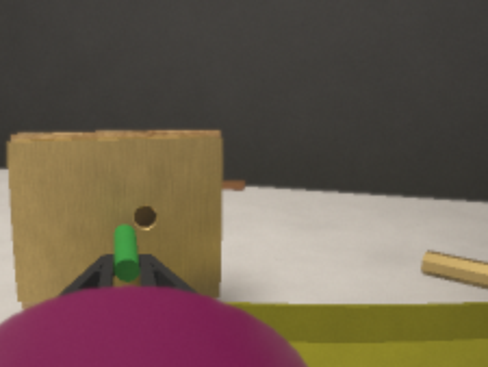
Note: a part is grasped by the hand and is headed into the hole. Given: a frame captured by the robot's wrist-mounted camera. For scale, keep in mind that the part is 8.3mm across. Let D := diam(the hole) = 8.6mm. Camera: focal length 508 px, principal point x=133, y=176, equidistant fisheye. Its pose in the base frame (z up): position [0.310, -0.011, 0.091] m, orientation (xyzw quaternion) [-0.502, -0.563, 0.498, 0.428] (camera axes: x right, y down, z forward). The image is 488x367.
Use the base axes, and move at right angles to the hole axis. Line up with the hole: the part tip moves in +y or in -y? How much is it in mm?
+y, 7.9 mm
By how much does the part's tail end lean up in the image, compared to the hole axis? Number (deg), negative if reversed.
-8
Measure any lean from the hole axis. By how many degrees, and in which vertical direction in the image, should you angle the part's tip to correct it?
8° down
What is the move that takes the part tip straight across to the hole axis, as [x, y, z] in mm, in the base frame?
[-1.2, 7.9, 5.5]
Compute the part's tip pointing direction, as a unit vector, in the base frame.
[-0.98, -0.16, 0.14]
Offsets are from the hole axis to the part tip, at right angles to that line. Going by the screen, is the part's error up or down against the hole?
The error is down on the screen.
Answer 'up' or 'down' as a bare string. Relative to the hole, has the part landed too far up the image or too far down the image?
down
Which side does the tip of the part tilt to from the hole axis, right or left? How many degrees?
left, 1°
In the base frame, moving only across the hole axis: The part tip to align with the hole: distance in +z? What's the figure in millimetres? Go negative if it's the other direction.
5.5
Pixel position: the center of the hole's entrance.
x=145, y=217
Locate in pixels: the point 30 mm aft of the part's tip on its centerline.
x=127, y=269
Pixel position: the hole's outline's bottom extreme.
x=145, y=228
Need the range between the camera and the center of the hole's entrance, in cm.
19.6 cm
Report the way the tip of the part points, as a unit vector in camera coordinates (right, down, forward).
[-0.04, -0.27, 0.96]
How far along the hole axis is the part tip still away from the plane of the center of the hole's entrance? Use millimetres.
Can't tell exactly from nearly end-on: about 1 to 22 mm. A look from the side would help.
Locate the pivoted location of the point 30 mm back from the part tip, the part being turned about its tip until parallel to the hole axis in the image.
x=125, y=257
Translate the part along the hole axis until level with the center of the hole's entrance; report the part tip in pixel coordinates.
x=124, y=232
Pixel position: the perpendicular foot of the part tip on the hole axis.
x=145, y=220
